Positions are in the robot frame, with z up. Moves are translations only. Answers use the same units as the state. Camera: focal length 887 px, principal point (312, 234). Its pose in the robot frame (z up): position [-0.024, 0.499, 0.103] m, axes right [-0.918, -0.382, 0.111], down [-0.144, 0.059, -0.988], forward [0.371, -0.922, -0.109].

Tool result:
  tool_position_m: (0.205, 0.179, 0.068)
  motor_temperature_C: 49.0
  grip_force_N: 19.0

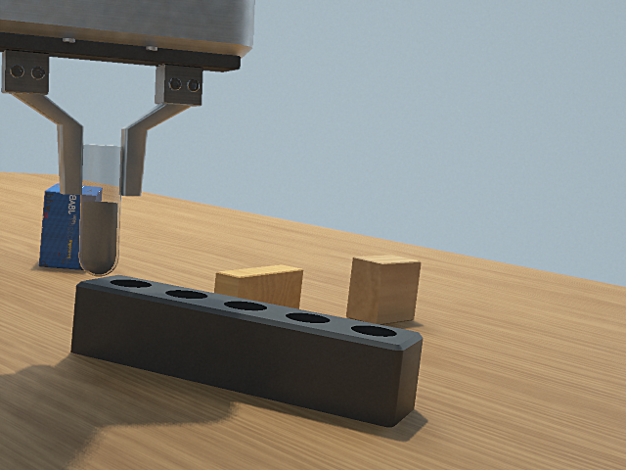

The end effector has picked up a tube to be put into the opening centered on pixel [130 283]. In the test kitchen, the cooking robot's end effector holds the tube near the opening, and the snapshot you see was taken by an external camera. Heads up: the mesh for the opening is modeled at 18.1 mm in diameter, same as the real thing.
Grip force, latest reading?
19.0 N
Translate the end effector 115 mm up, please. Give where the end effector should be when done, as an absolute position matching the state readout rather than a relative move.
(0.205, 0.179, 0.183)
